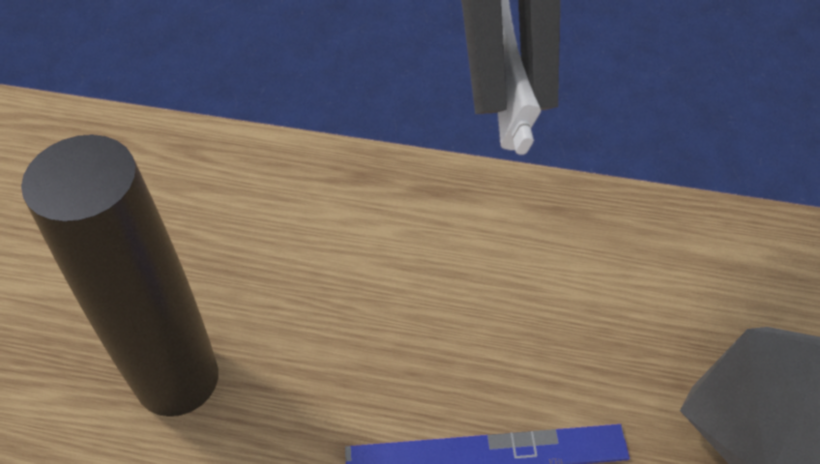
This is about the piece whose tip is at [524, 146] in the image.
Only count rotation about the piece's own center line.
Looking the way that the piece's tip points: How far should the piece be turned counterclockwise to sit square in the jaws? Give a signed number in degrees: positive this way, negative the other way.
-19

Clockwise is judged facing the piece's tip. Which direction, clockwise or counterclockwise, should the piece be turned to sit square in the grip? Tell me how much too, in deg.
counterclockwise, 19 degrees

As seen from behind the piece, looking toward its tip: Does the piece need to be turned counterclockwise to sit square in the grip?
no

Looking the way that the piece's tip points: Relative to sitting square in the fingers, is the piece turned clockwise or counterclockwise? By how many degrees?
counterclockwise, 19 degrees
